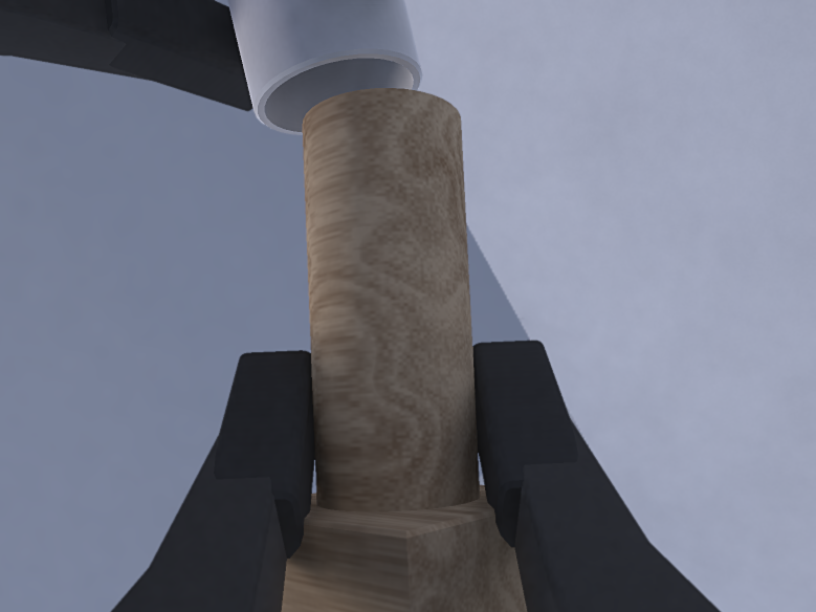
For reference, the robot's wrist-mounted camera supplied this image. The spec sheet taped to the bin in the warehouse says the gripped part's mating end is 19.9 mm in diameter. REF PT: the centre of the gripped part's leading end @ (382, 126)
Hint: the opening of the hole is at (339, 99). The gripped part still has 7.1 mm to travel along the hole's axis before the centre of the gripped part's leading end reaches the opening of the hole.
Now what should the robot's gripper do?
Swing the gripped part's rear end 11° right and 3° away from the camera, pivoting on its tip. Shift the gripped part 4.5 mm left and 5.5 mm away from the camera. Then slide it straight in.
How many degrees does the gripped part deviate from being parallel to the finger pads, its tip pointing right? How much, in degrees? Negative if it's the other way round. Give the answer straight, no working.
0
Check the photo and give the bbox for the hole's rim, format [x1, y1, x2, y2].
[264, 58, 413, 132]
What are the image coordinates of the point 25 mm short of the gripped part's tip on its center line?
(390, 324)
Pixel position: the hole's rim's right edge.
(413, 80)
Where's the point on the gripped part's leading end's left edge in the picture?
(303, 131)
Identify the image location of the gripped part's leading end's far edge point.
(386, 156)
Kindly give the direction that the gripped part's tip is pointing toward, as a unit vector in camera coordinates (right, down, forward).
[-0.05, -1.00, 0.05]
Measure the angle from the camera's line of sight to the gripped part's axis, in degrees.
66°
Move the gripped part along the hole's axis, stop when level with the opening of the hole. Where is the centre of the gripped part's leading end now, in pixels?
(369, 71)
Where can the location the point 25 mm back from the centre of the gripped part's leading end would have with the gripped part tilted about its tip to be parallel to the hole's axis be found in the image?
(428, 320)
